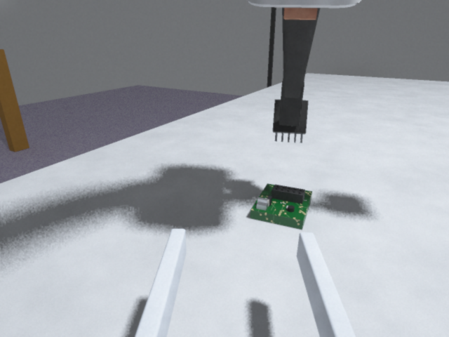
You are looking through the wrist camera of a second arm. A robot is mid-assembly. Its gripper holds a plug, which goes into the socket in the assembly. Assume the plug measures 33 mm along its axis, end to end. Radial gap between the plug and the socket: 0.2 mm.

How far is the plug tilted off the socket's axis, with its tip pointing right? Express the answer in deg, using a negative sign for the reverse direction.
1
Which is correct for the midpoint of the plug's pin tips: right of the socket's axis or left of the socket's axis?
left
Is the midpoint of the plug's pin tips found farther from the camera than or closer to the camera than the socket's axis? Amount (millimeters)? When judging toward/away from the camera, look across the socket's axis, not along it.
farther, 0.6 mm
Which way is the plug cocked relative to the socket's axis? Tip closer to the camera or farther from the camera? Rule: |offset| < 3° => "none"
closer
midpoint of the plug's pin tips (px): (288, 142)
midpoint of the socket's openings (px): (288, 189)
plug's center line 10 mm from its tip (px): (289, 129)
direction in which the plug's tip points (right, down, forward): [-0.07, 1.00, 0.04]
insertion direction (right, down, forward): [-0.01, 0.92, 0.39]
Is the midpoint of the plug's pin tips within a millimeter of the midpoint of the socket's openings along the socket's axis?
no
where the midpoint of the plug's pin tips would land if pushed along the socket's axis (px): (284, 188)
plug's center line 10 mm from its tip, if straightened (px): (289, 130)
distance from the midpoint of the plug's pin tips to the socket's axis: 3.7 mm
